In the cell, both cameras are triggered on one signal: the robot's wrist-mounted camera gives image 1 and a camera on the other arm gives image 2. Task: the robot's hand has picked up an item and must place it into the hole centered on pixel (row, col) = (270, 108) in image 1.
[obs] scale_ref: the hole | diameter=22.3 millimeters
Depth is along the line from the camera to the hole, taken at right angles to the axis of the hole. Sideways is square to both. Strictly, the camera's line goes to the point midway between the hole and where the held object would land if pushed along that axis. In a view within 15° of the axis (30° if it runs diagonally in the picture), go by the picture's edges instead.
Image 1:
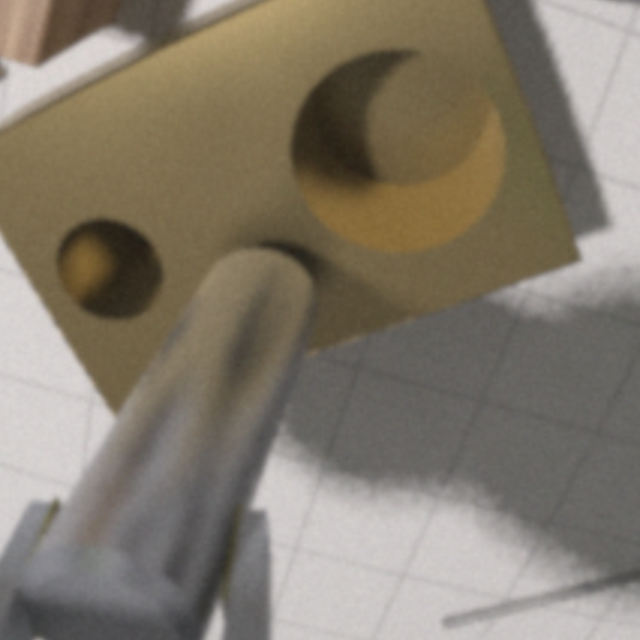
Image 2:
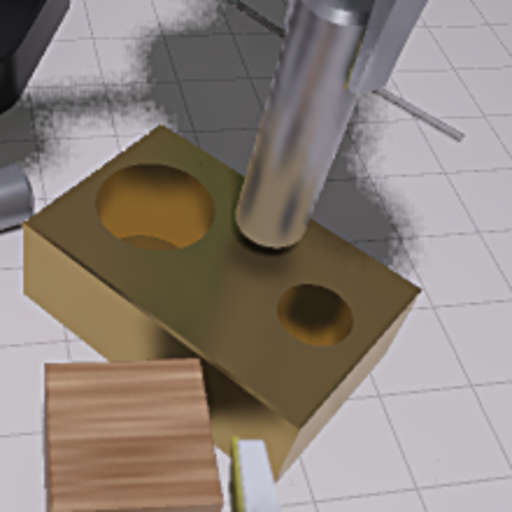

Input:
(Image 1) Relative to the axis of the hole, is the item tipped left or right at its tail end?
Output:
left
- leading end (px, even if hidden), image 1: (262, 298)
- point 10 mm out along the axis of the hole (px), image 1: (92, 294)
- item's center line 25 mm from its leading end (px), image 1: (230, 365)
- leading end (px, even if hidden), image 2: (269, 223)
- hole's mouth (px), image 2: (315, 314)
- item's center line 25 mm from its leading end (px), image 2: (288, 167)
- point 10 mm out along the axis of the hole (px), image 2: (324, 292)
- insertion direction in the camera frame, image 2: [-0.07, 0.63, 0.78]
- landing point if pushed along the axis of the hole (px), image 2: (265, 236)
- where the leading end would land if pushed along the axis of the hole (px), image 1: (267, 284)

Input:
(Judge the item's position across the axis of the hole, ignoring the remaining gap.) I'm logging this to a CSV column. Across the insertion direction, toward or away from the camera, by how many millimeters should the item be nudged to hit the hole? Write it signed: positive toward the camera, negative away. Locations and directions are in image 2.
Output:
23
